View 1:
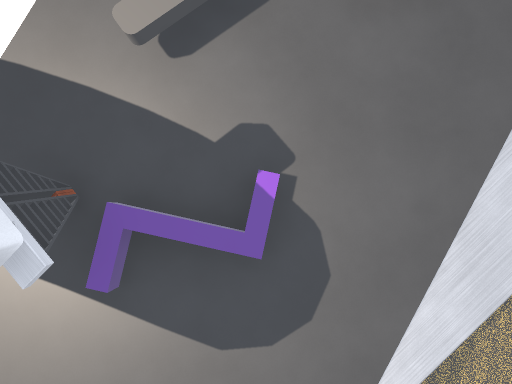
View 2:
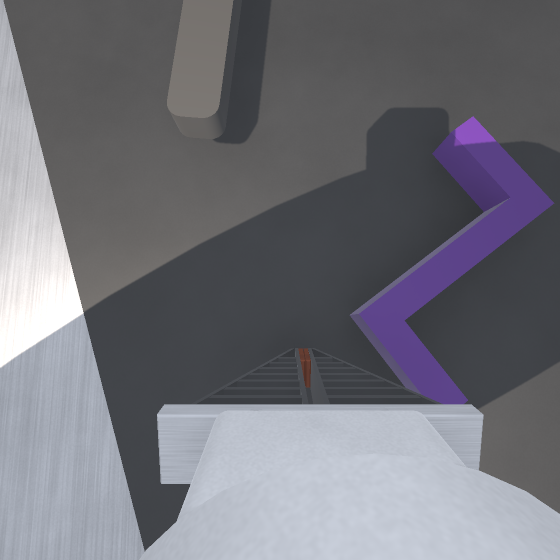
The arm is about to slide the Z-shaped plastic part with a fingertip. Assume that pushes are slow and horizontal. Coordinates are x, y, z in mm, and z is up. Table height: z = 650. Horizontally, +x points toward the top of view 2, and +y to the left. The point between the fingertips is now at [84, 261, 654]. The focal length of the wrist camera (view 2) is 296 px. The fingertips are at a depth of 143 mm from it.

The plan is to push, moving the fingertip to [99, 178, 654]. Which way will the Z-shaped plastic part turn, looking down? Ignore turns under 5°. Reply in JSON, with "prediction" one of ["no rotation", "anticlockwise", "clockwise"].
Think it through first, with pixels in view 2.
The push goes from [302, 360] to [473, 328].
In view 2, it goes mostly right.
The center of mass is at [447, 261]. Projected to the push's height, it's at [442, 263].
The push's line passes below the center of mass.
Pushing right, below the center of mass, turns it counterclockwise.
Answer: {"prediction": "anticlockwise"}
